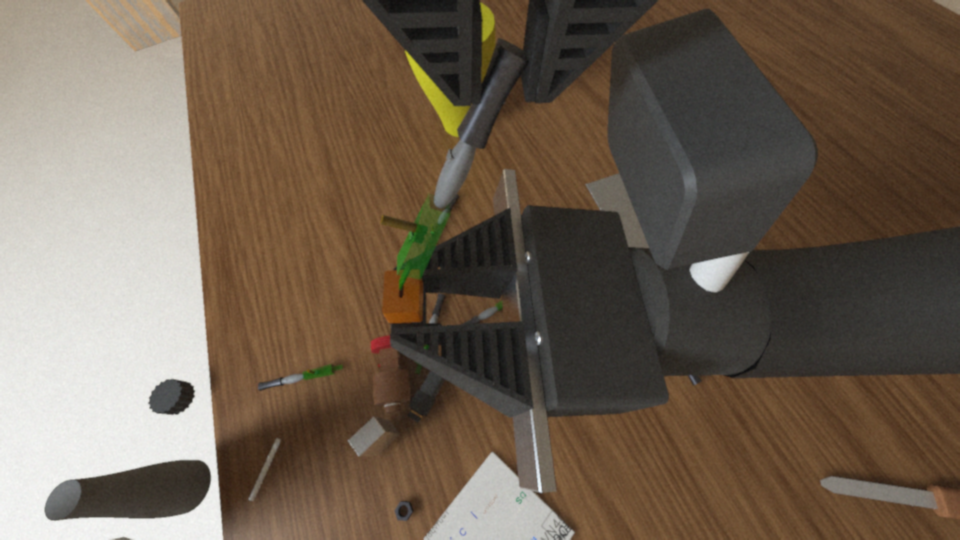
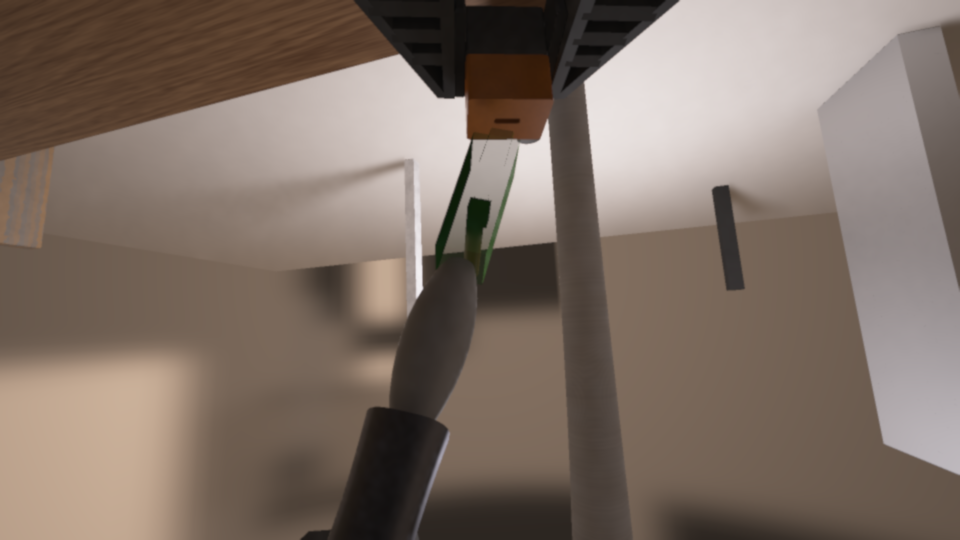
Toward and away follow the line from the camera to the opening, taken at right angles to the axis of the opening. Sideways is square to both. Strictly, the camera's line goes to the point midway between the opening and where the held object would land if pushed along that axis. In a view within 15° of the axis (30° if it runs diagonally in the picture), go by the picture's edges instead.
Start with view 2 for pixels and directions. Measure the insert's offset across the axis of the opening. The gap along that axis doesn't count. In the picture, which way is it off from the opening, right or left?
left

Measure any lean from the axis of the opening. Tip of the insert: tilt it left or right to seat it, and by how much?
Left by 10°

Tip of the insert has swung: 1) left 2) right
2

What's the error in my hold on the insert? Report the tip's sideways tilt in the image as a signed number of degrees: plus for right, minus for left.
10°

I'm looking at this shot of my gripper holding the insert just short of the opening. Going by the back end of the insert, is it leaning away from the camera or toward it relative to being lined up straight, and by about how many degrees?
Toward the camera, 29°
